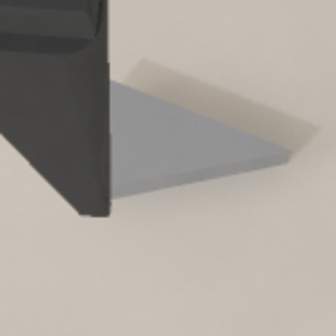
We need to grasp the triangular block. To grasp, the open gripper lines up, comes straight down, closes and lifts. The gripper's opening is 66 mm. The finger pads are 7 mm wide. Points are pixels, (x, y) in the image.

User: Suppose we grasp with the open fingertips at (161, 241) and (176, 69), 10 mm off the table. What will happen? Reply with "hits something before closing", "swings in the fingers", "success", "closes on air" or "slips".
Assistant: slips
